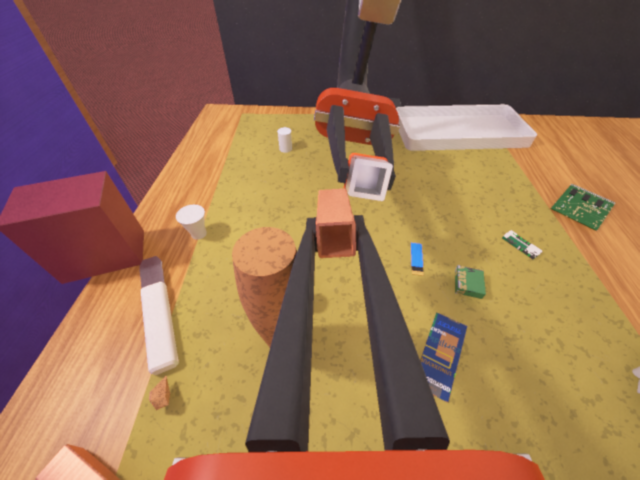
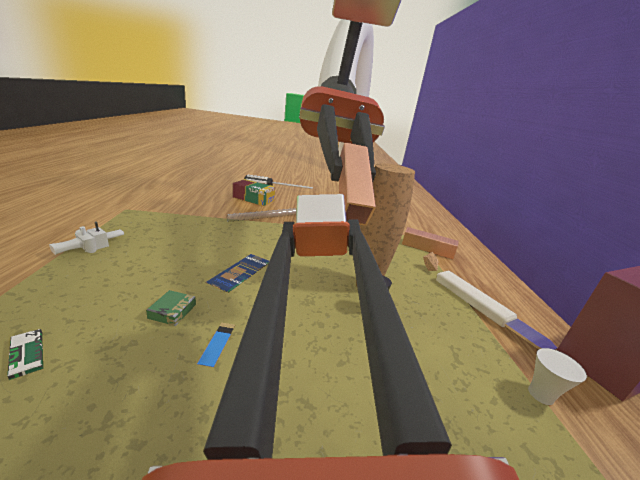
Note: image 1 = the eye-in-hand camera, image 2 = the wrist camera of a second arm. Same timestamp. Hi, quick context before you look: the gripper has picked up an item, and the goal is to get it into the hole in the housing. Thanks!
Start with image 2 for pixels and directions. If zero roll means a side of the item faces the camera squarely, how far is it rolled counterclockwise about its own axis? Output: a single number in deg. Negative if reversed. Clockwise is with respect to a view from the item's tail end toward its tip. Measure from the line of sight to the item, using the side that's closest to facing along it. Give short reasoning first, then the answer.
Across its tip, its midline runs from (343, 212) to (371, 216)
Square to the camera, that would run from (343, 215) to (372, 213)
So it's rolled about 21° counterclockwise
So: 21
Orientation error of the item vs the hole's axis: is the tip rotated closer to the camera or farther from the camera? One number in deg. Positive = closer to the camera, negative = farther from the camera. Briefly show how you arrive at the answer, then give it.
Tip at (357, 214)
50 mm back along its center line: (353, 168)
If it were straight, that would be at (351, 166)
The difference has a component of 1.7 px farther from the camera
At about 0.99 px/mm, that's 1.7 / 0.99 = 1.7 mm
Its tail end leans asin(1.7 / 50) = 2° that way, so its tip points closer to the camera
So: 2
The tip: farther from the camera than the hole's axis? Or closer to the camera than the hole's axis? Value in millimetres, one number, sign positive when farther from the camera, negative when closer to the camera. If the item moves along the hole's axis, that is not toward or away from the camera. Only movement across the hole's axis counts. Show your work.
Image 2: tip at (357, 214), hole at (320, 210)
Image 1: tip at (333, 202), hole at (370, 180)
Let g be the gap along the axis, d the offset away from image 2's camera, and s the offset to the right in image 2
s ≈ 23.7 mm
In image 2 it looks -3.2 mm out along the axis: 0.74 g - 0.67 d + 0.06 s = -3.2
In image 1 it looks -29.7 mm across the axis (right is positive): -0.85 d - 0.53 s = -29.7
Solving: g = 12.0 mm, d = 20.2 mm
So: 20.2
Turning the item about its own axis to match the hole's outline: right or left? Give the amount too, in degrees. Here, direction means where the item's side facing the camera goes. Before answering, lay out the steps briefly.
Across its tip, its midline runs from (343, 212) to (371, 216)
Matched to the hole, that would run from (342, 214) to (372, 214)
So it's rolled about 13° right
So: Left, 13°
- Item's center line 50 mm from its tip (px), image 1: (335, 228)
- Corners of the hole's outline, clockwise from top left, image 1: (359, 164), (386, 168), (380, 195), (353, 191)
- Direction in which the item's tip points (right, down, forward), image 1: [0.02, -0.40, 0.92]
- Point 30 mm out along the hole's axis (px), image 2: (319, 177)
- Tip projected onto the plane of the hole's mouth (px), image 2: (359, 228)
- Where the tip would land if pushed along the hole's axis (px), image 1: (332, 198)
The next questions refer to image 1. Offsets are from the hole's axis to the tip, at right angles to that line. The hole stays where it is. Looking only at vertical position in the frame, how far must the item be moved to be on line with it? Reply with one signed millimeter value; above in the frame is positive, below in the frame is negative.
+13.7 mm
